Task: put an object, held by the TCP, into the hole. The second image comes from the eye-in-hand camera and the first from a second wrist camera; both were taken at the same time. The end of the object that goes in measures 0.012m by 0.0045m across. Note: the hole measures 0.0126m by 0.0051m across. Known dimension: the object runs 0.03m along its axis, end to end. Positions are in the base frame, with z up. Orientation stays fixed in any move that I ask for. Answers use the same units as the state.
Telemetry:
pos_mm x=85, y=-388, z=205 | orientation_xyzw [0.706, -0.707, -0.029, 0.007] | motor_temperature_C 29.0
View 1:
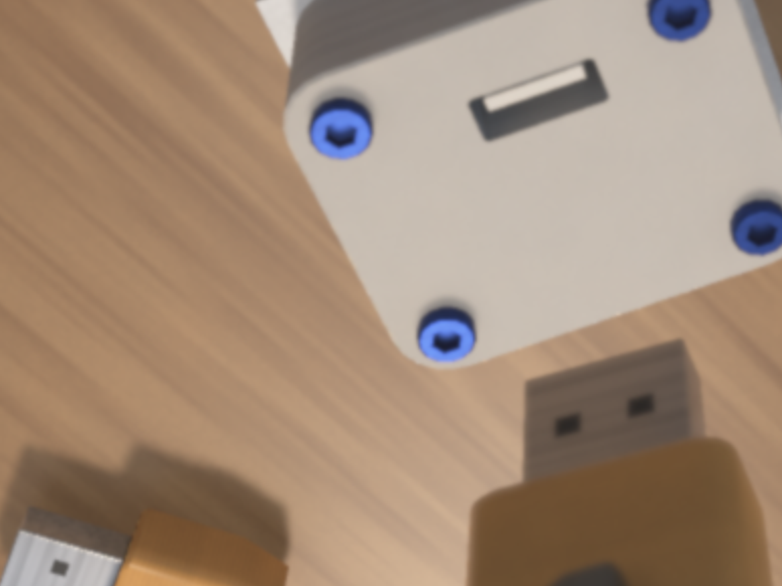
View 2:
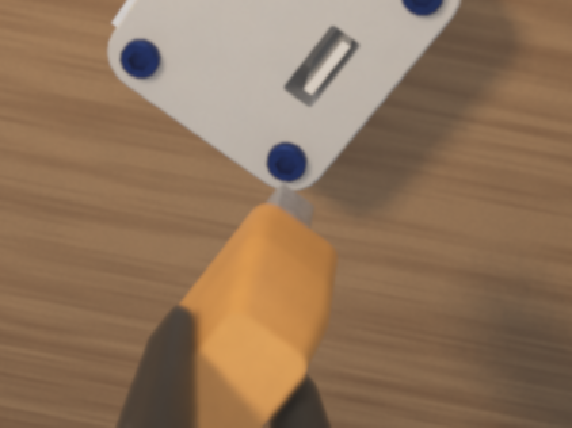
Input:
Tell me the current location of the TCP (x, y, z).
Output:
x=85, y=-388, z=205
